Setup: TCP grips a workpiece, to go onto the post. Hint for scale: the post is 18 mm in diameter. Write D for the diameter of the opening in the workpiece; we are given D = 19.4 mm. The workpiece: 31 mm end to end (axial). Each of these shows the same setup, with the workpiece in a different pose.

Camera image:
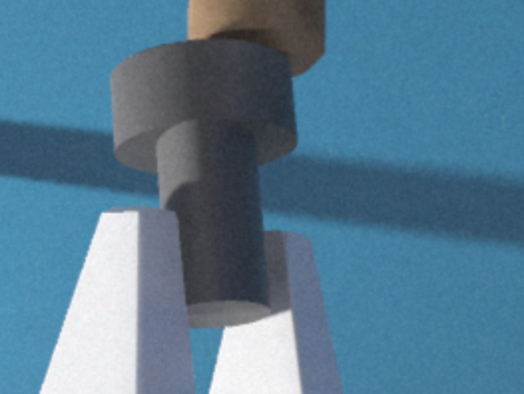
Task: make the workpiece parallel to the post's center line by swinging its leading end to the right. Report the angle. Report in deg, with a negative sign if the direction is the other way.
5
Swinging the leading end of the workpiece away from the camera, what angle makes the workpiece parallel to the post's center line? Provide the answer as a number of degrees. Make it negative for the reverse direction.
-4
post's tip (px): (257, 66)
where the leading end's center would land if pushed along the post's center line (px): (201, 60)
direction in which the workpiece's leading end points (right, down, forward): [-0.08, -0.98, 0.19]
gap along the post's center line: 1.7 mm

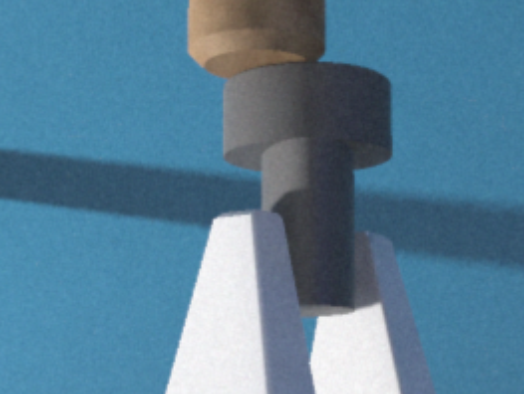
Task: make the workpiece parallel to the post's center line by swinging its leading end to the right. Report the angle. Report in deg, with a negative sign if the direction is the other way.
0
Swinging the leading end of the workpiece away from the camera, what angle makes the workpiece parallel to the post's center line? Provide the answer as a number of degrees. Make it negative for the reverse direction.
0
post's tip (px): (257, 66)
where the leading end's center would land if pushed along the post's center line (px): (307, 84)
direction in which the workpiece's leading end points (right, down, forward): [0.00, -0.99, 0.12]
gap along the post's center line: 0.1 mm

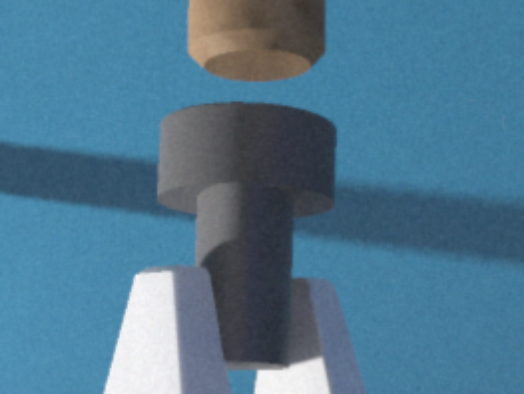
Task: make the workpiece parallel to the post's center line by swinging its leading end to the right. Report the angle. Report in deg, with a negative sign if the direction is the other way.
-2
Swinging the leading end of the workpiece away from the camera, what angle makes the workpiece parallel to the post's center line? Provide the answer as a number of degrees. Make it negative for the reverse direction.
-2
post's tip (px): (257, 66)
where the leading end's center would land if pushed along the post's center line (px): (248, 71)
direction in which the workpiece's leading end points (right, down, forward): [0.04, -0.99, 0.15]
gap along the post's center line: 7.6 mm
